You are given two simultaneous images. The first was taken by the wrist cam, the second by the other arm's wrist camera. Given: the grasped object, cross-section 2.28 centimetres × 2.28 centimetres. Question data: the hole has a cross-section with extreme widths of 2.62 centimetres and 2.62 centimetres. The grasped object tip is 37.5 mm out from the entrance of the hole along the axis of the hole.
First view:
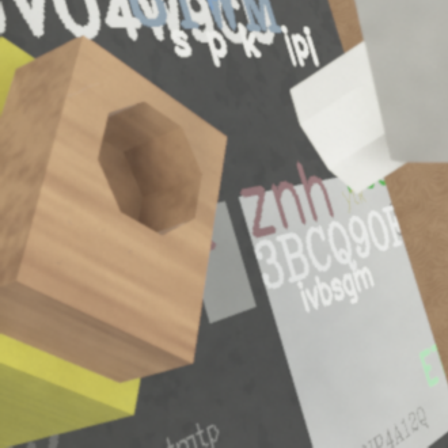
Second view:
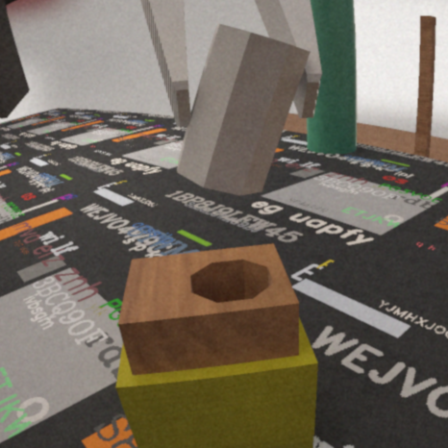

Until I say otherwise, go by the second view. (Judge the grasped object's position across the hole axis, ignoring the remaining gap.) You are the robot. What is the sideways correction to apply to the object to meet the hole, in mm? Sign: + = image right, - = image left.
+1 mm
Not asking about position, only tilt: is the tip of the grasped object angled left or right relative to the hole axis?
Left
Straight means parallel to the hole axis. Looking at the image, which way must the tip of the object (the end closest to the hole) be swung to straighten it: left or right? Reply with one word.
right
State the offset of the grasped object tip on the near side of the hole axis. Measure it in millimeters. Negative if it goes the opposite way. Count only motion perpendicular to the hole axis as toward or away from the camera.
9
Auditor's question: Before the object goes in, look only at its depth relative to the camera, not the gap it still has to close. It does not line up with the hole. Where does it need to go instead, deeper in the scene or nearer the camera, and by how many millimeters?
Deeper in the scene, 9 mm
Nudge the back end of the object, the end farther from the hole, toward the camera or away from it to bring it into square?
Away from it
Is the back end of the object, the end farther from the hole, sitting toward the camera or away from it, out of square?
Toward the camera
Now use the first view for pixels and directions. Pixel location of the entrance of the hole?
(153, 167)
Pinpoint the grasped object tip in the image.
(329, 138)
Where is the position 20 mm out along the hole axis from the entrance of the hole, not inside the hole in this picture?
(228, 136)
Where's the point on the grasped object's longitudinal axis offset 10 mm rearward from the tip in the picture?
(373, 110)
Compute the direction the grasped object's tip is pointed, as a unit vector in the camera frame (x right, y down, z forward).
[-0.83, 0.53, 0.17]
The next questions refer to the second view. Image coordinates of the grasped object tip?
(219, 175)
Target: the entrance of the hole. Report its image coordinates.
(230, 279)
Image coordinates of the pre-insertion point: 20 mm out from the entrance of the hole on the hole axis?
(226, 222)
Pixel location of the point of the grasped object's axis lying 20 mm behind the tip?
(240, 105)
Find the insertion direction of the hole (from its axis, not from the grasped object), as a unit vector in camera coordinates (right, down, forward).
[0.03, 0.87, 0.48]
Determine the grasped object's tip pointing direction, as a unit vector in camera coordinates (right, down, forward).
[-0.31, 0.83, 0.47]
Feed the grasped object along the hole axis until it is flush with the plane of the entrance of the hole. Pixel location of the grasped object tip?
(229, 294)
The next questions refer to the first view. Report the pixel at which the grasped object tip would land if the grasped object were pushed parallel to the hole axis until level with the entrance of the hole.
(184, 193)
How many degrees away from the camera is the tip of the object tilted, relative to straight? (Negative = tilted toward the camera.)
-16°
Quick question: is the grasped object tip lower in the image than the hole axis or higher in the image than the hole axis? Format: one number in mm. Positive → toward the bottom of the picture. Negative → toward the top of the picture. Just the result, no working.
7
